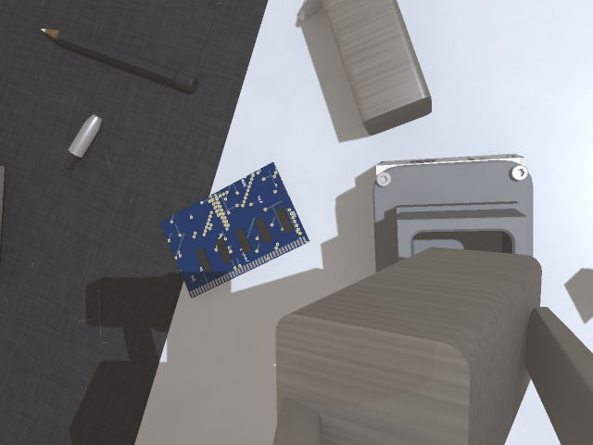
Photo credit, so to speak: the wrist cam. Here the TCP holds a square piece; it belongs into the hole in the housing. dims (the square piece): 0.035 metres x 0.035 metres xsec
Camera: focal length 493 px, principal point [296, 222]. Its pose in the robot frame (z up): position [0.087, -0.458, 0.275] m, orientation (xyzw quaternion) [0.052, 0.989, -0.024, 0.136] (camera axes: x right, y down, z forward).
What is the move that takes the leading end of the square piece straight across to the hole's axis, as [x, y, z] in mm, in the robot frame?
[2.5, -1.2, 0.1]
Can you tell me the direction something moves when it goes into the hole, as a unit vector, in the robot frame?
[-0.01, -0.16, -0.99]
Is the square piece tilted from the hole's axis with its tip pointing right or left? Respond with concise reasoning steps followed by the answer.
Tip at [475, 307]
50 mm back along its center line: [420, 365]
If it were straight, that would be at [495, 377]
The difference has a component of 75.3 px left
At about 4.95 px/mm, that's 75.3 / 4.95 = 15.2 mm
Its tail end leans asin(15.2 / 50) = 18° that way, so its tip points right
=> Right
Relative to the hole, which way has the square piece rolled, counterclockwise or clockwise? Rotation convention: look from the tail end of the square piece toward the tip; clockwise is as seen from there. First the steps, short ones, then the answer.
Across its tip, its midline runs from [419, 299] to [539, 316]
Matched to the hole, that would run from [419, 301] to [539, 314]
So it's rolled about 3° clockwise
=> Clockwise
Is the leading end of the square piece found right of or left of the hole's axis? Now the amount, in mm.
2.7 mm right
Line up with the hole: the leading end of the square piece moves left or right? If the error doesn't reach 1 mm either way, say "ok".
Left
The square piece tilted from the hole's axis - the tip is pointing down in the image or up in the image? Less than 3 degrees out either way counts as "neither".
neither
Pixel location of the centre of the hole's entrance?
[461, 279]
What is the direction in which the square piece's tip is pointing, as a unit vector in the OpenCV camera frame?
[0.55, -0.11, 0.83]
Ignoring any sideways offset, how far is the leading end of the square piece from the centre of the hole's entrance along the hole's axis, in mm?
Can't tell exactly from nearly end-on: probably 21 to 42 mm. A side view would settle it.
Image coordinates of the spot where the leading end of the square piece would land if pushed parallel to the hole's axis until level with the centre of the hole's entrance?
[468, 281]
